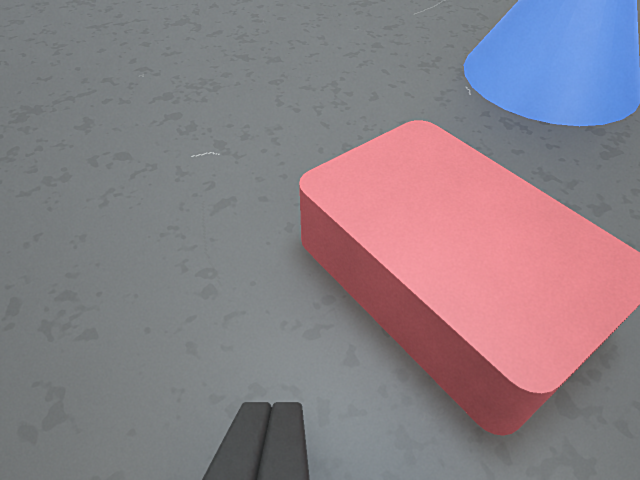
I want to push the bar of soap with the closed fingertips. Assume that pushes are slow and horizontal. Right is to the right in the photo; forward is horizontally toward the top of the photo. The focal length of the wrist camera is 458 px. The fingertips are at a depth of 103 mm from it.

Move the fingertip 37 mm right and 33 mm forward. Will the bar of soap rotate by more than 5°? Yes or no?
No
